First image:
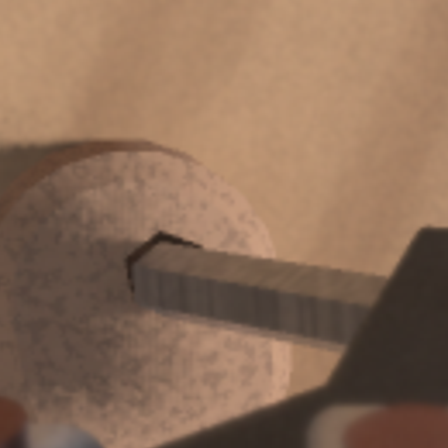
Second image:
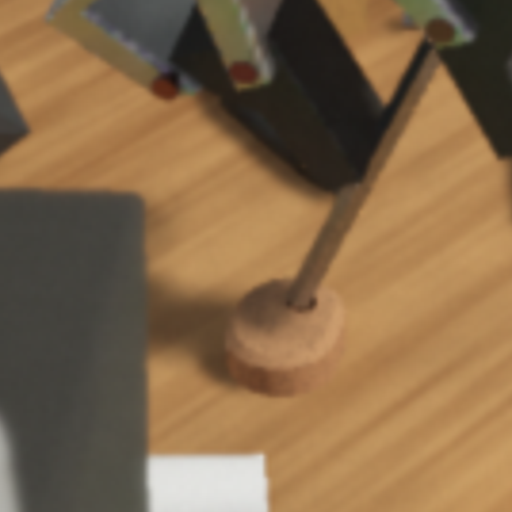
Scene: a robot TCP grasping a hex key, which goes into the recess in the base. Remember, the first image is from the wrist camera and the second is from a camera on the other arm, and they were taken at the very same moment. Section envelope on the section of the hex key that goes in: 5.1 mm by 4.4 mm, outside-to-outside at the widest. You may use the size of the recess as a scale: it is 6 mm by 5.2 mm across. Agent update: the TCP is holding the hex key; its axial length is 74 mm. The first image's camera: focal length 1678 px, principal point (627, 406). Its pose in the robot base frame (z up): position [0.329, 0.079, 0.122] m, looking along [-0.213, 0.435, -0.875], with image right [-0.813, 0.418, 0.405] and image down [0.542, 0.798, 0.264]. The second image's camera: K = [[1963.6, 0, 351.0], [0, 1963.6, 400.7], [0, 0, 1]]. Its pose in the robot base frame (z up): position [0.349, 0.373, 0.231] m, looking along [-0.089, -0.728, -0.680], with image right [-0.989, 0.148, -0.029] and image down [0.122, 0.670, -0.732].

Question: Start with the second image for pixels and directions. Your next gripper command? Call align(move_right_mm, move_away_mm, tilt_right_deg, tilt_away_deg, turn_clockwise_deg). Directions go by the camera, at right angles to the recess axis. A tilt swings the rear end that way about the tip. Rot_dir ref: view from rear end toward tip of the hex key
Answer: align(0.7, -0.1, -23, 7, -6)
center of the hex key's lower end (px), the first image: (160, 279)
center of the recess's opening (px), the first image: (167, 273)
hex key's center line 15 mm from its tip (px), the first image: (298, 304)
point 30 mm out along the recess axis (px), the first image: (264, 387)
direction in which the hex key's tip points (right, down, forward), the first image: [-0.74, -0.15, 0.66]
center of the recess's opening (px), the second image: (302, 302)
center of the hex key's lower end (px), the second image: (298, 298)
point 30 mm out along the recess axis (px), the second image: (293, 164)
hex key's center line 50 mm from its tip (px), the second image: (409, 91)
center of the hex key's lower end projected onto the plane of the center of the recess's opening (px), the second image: (298, 302)
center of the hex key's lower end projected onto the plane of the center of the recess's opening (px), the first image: (157, 276)
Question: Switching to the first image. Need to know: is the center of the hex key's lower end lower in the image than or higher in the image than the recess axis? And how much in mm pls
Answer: lower, 0.2 mm
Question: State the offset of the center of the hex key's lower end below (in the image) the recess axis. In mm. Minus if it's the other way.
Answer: 0.2
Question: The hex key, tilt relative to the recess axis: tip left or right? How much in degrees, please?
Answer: left, 24°
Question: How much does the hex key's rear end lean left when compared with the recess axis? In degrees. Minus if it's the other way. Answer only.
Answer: -24
